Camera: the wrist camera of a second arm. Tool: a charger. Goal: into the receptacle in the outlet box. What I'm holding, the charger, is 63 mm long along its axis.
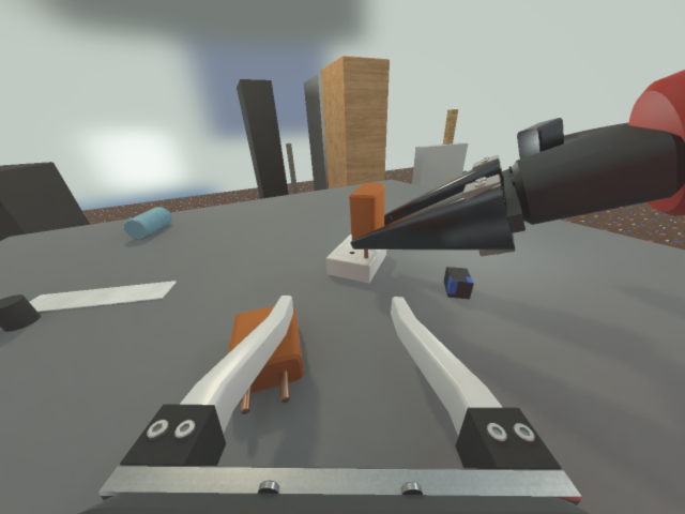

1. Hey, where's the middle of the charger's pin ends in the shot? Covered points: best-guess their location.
[369, 253]
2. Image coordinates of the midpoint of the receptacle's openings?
[355, 248]
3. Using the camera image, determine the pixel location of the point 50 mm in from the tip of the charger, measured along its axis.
[368, 203]
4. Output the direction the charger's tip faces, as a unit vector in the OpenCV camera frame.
[0.07, 0.86, 0.51]
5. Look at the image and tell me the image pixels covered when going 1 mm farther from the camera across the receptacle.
0.4
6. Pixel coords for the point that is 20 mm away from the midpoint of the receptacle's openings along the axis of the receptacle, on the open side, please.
[355, 230]
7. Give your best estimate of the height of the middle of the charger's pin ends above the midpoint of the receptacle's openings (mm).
0.7 mm
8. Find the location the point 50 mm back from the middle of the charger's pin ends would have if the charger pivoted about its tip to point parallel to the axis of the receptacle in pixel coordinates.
[369, 203]
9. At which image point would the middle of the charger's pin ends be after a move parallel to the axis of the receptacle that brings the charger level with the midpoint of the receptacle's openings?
[369, 253]
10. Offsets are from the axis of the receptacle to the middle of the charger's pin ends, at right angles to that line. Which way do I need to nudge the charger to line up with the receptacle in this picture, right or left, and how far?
Left, 13.5 mm
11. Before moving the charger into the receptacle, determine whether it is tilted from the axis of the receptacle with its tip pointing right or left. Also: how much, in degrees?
right, 1.6°
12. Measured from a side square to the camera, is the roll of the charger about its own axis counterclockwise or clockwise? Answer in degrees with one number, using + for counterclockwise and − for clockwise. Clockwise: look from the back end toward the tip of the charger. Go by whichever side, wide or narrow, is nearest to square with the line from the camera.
-16.8
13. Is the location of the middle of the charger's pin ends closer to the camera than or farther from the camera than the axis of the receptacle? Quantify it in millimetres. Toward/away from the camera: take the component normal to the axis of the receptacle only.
Unclear from this view: somewhere between 17.0 mm closer and 6.0 mm closer. A closer look or another angle would help.
